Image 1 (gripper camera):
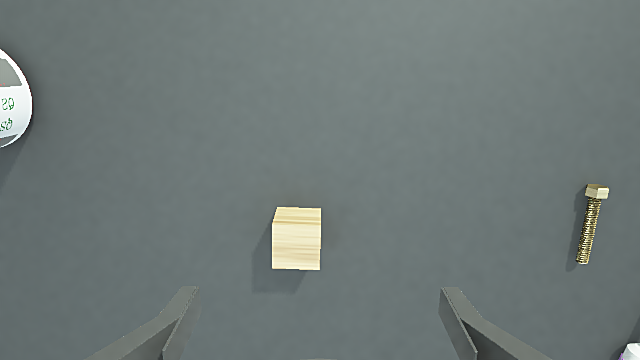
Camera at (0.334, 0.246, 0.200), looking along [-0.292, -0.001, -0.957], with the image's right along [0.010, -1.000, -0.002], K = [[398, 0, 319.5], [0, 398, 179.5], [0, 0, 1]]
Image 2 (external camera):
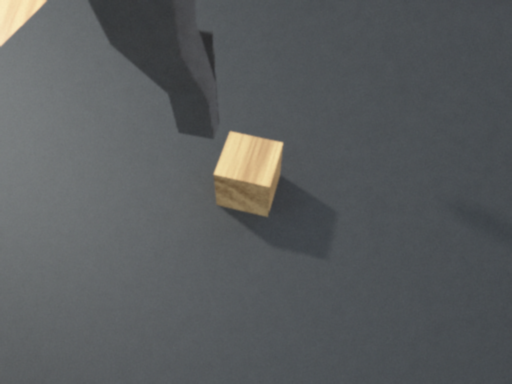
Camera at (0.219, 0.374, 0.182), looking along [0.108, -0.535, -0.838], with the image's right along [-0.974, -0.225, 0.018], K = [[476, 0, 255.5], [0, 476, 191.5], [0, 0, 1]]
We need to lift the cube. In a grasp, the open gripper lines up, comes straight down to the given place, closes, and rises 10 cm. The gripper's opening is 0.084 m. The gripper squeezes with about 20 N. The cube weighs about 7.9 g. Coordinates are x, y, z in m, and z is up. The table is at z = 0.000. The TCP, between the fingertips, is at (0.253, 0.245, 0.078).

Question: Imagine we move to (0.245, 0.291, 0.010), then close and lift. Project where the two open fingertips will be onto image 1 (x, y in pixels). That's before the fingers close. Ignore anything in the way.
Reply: (151, 234) and (312, 235)

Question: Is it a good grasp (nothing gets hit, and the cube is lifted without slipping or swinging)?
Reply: No.

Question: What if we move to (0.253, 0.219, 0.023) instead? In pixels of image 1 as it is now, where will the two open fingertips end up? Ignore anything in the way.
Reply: (288, 233) and (461, 234)

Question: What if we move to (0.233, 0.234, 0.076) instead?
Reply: (237, 343) and (462, 344)

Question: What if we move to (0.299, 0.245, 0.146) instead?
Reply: (52, 294) and (592, 296)

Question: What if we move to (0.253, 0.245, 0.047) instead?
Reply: (221, 256) and (418, 257)

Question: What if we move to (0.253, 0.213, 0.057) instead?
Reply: (295, 269) and (504, 270)

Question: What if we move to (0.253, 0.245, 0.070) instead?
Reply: (207, 285) and (432, 286)
